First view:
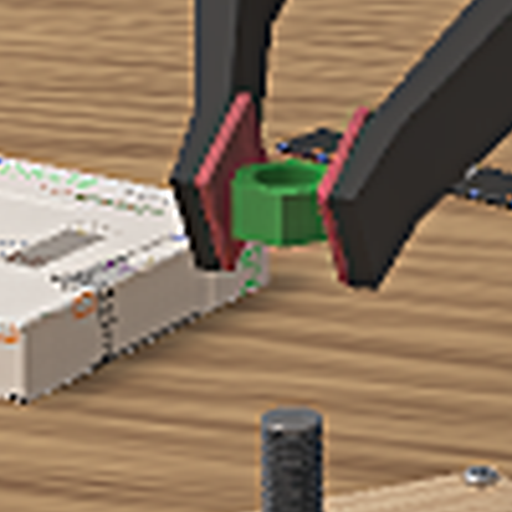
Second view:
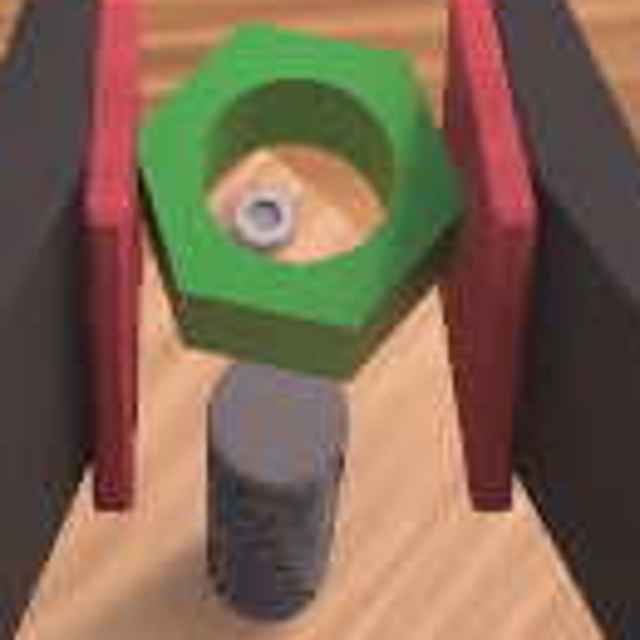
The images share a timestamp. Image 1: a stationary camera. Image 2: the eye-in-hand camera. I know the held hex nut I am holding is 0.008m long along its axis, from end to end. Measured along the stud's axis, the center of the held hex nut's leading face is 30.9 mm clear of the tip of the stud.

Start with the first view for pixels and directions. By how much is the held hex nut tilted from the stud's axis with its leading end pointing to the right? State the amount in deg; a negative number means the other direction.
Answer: 0
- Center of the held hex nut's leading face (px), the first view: (288, 229)
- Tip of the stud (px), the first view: (291, 417)
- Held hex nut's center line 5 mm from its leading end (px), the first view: (288, 198)
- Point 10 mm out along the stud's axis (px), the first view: (290, 357)
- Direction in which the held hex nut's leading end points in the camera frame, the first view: [0.05, 0.95, 0.32]
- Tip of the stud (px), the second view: (278, 414)
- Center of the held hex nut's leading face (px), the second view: (293, 230)
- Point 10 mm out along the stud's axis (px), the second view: (282, 361)
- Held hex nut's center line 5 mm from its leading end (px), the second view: (295, 194)
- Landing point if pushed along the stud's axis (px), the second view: (278, 414)
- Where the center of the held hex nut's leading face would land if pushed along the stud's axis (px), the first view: (291, 417)
